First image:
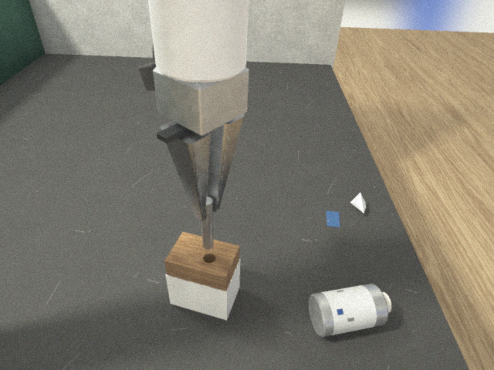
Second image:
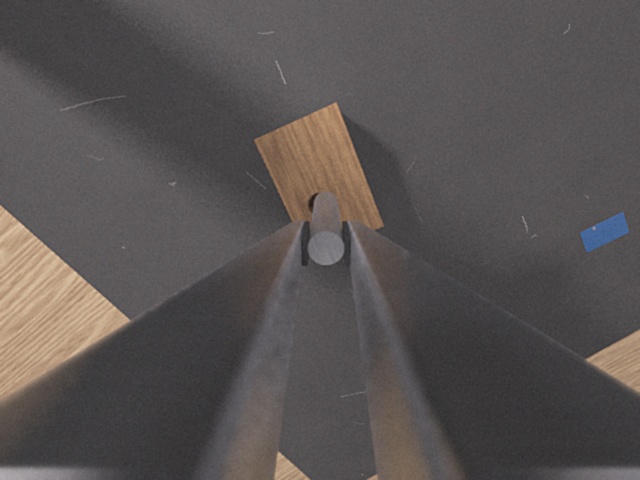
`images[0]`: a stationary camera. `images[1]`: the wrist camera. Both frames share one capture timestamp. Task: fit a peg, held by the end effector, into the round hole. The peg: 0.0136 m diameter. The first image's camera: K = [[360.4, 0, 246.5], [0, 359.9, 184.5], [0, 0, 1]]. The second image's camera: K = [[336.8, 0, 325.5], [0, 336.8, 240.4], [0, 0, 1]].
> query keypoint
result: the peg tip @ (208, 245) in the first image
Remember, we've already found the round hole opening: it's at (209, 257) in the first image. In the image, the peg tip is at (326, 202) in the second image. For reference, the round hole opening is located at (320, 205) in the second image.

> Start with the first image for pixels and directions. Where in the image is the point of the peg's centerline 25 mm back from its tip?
(207, 231)

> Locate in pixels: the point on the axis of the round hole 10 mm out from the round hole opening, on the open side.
(209, 252)

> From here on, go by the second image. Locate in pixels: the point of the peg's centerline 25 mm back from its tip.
(326, 214)

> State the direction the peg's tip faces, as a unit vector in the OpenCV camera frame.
[0.00, -0.34, 0.94]

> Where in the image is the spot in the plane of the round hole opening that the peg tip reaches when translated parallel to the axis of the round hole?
(325, 197)

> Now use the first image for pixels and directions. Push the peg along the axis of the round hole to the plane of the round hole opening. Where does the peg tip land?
(208, 254)

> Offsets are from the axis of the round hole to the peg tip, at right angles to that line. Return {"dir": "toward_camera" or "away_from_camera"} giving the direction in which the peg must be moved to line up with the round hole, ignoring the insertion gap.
{"dir": "toward_camera"}

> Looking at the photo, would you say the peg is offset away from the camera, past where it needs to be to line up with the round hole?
Yes

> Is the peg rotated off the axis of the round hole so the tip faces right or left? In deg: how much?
0°

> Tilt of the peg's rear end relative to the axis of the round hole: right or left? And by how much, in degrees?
0°

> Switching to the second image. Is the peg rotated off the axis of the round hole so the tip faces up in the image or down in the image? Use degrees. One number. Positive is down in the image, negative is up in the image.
-1
